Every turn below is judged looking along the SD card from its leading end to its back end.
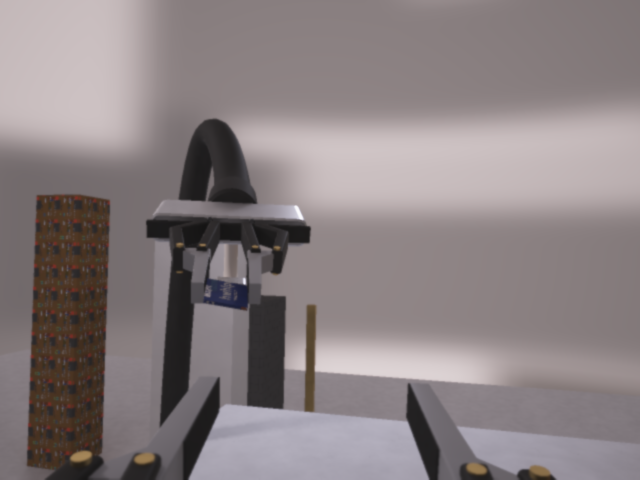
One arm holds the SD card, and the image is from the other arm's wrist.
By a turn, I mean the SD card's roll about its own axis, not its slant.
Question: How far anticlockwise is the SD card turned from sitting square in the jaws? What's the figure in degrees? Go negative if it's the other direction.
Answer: -10
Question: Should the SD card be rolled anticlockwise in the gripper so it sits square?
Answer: yes
